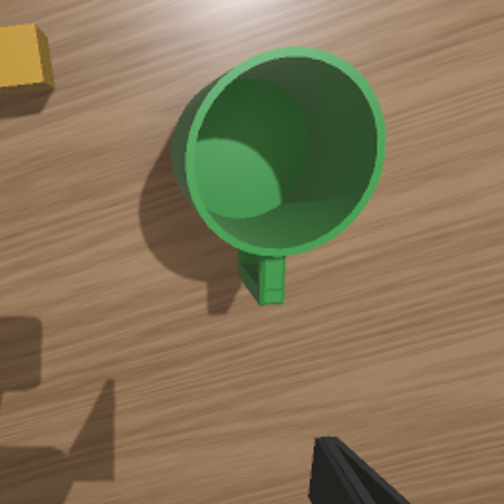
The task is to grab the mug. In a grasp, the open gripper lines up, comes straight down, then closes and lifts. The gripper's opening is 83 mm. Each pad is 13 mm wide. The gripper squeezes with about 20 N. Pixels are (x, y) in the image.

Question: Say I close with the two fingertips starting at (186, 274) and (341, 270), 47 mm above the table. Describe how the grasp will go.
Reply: It's held firmly, and lifts cleanly.
